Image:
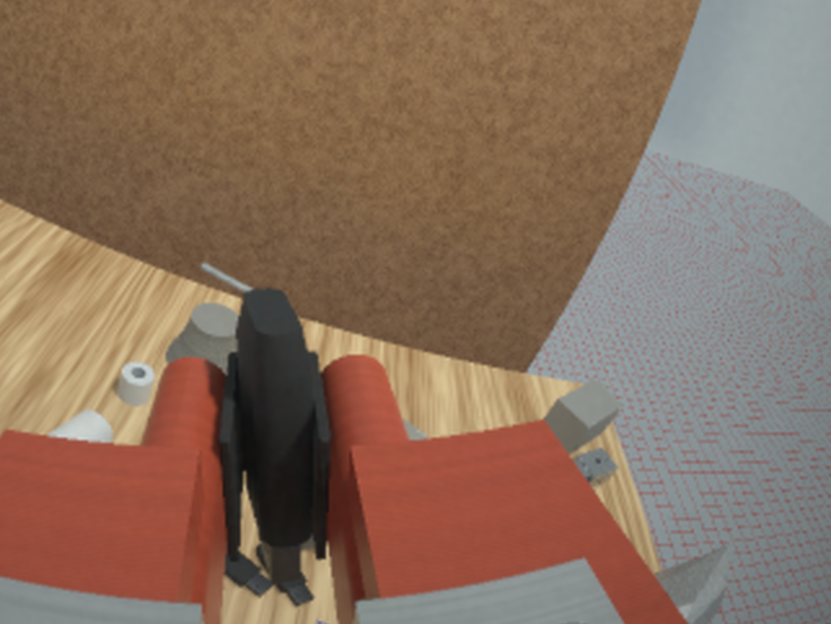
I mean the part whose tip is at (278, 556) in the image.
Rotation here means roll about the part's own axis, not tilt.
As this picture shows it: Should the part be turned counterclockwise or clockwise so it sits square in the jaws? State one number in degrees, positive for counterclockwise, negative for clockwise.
-11
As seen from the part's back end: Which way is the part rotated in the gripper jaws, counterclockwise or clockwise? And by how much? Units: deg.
11 degrees counterclockwise
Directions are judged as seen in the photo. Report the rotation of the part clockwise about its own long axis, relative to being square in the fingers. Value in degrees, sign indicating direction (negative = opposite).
-11
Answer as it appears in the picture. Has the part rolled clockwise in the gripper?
No
